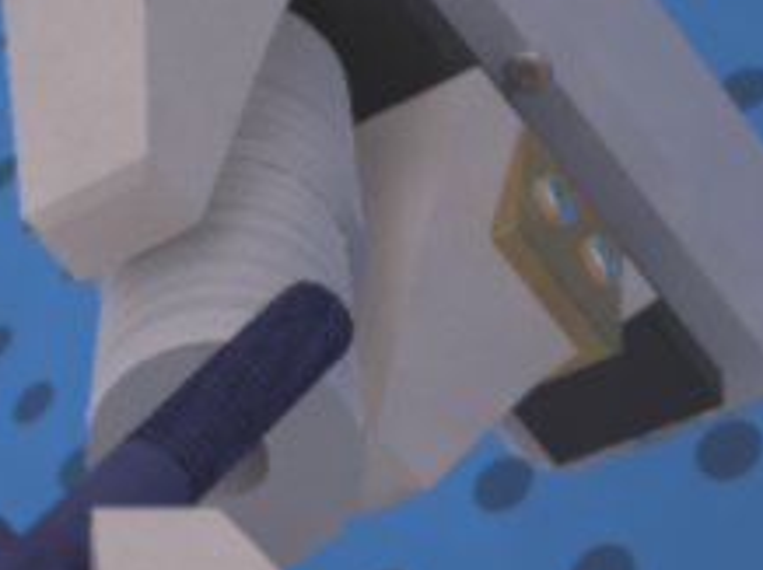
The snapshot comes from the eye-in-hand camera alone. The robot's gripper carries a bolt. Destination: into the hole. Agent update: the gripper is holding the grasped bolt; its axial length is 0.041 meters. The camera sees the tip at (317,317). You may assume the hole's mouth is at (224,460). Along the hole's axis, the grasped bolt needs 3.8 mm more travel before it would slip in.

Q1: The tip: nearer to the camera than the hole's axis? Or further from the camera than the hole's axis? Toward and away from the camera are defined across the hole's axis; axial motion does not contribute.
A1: nearer
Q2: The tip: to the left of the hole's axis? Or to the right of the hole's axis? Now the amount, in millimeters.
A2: 6.7 mm right
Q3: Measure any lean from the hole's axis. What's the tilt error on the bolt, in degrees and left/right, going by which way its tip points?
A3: 30° right
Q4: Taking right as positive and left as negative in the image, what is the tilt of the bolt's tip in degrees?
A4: 30°
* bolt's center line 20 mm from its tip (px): (161,470)
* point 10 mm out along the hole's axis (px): (223,551)
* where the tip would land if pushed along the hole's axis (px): (315,287)
